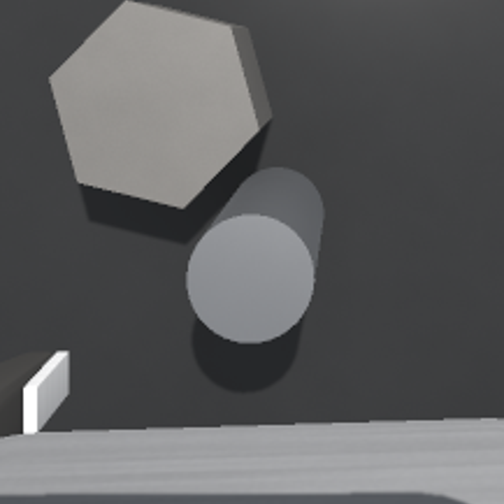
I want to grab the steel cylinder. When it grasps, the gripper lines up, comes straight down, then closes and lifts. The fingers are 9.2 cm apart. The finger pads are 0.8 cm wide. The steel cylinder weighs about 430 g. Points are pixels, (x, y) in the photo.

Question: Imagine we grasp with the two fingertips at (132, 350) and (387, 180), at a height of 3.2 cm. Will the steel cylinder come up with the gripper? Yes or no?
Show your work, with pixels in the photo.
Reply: Way in: clear.
The fingers overlap it by 3.4 cm from their tips.
Width at the pads: 3.2 cm
Once gripped, the pads press on it about 5° from head-on.
Weight: about 430 g
Center of mass: (265, 241), 0.5 cm horizontally from the middle of where it's gripped
The pads can hold that.
Answer: Yes
